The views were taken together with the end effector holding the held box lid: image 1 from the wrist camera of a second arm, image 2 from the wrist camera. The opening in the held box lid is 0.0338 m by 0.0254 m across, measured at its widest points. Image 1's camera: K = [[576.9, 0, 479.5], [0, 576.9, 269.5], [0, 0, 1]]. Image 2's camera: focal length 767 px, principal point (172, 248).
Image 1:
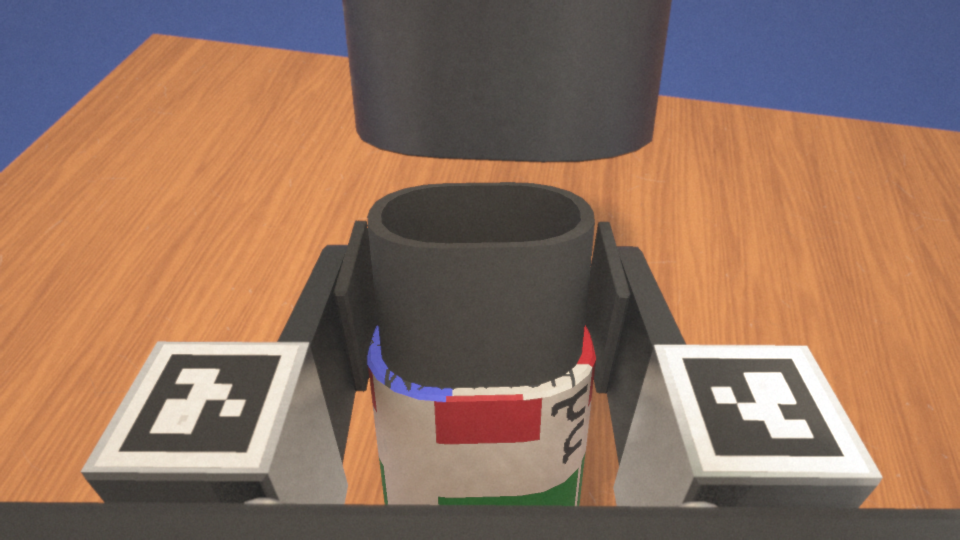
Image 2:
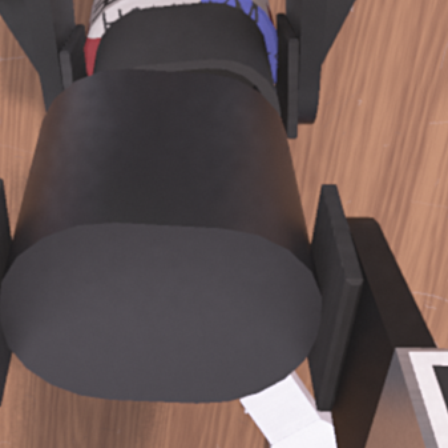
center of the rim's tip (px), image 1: (480, 210)
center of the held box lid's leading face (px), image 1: (503, 127)
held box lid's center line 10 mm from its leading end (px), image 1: (505, 45)
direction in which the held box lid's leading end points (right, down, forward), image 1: [0.00, 0.88, 0.47]
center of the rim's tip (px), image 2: (183, 128)
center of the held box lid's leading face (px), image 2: (163, 157)
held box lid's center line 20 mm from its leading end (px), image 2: (161, 241)
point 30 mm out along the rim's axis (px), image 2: (185, 243)
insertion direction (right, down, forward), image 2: [0.00, -0.64, 0.77]
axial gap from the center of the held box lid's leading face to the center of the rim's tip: 0.0130 m
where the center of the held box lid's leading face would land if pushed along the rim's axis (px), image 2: (163, 114)
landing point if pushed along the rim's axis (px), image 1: (502, 219)
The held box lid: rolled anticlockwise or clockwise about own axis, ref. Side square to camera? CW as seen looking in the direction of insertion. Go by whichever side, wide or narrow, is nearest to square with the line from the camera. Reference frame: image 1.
clockwise
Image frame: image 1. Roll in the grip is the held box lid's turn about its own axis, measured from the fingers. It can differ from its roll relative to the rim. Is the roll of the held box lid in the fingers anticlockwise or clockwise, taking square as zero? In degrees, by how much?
clockwise, 3 degrees
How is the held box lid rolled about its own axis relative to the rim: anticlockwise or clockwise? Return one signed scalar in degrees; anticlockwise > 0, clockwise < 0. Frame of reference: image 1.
-10
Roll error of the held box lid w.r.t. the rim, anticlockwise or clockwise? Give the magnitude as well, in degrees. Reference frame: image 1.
clockwise, 10 degrees
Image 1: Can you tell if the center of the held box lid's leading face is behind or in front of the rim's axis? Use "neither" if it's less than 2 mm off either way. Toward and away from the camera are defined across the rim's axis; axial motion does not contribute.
in front
